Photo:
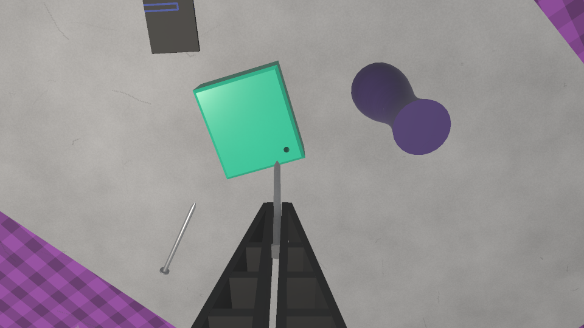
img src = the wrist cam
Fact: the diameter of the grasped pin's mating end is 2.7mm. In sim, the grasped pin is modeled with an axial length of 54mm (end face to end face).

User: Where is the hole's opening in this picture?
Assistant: [286, 149]
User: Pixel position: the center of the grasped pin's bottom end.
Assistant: [277, 160]
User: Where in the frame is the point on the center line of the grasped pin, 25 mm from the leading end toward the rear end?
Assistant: [277, 195]
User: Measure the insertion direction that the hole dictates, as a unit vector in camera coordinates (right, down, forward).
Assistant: [0.00, -0.36, 0.93]
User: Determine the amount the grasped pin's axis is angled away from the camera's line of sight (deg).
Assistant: 31
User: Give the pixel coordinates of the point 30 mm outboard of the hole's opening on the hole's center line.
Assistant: [285, 172]
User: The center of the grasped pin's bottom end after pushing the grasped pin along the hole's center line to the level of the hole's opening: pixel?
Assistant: [279, 139]
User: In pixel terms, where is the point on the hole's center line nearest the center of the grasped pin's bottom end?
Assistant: [285, 172]
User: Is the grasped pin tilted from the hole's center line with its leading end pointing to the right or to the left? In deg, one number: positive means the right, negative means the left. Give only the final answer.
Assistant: -3
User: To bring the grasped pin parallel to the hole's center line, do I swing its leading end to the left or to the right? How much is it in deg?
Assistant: 3° right
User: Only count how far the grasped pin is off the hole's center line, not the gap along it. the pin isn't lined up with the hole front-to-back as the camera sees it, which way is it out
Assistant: forward, toward the camera
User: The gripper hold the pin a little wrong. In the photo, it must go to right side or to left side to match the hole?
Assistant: Right side
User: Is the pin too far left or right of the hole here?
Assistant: left
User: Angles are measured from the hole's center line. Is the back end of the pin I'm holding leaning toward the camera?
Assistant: No.
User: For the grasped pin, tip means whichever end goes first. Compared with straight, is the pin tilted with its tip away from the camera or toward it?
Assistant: It's tilted with its tip toward the camera.
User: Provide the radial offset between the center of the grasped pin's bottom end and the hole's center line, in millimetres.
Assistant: 6.5
